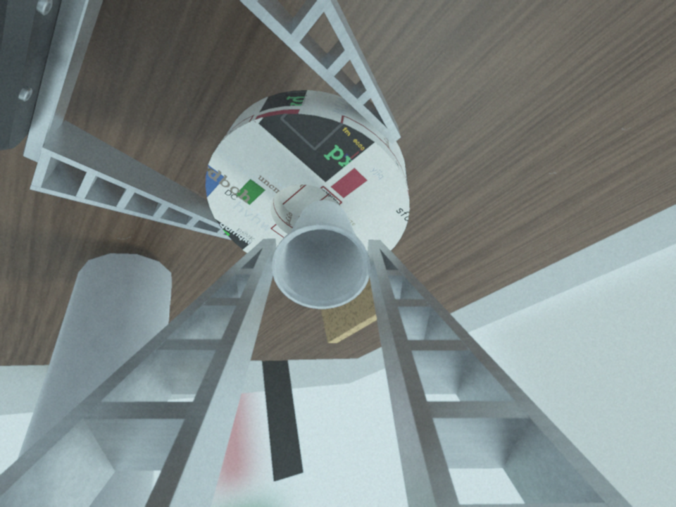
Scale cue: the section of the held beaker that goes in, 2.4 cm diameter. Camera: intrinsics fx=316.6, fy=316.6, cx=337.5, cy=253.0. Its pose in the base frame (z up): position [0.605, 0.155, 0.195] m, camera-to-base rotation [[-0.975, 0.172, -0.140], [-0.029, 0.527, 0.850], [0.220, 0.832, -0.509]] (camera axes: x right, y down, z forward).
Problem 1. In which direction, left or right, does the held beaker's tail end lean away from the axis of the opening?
right

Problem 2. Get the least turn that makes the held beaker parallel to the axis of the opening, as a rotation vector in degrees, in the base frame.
[-17, 5, 7]

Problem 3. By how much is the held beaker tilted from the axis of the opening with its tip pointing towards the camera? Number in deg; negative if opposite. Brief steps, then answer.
If it were straight, the held beaker would be seen about 43° from end-on
It's seen about 24° from end-on
Its tail end leans 43 - 24 = 19° towards the camera, so its tip points away from the camera
Final answer: -19

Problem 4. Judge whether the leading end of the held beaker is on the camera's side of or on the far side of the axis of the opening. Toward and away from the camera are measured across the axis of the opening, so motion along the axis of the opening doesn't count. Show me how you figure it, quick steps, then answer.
Tip at (323, 223), opening at (306, 215)
Gap along the axis ≈ 8.4 mm
Pushed straight in, it lands at (325, 212)
Its miss has a component of 6.3 px towards the camera
Scale that way ≈ 1.48 px/mm
Offset = 6.3 / 1.48 = 4.3 mm
Final answer: camera's side

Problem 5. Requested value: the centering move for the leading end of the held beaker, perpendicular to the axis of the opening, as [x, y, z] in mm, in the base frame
[9.5, 2.7, -2.6]

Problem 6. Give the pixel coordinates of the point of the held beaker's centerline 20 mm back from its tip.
(322, 242)

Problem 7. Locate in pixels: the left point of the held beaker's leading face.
(299, 218)

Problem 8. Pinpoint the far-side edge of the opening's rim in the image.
(302, 239)

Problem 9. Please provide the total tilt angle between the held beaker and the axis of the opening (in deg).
19
